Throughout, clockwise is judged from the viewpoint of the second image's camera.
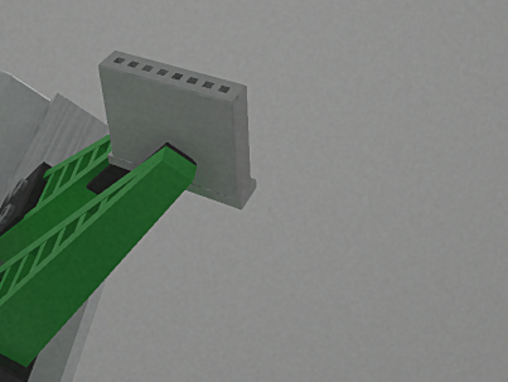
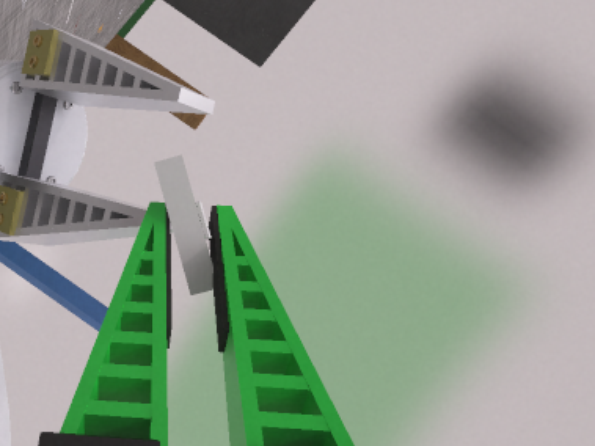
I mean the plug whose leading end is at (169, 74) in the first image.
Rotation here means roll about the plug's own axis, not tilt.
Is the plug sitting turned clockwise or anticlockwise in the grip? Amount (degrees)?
18° anticlockwise
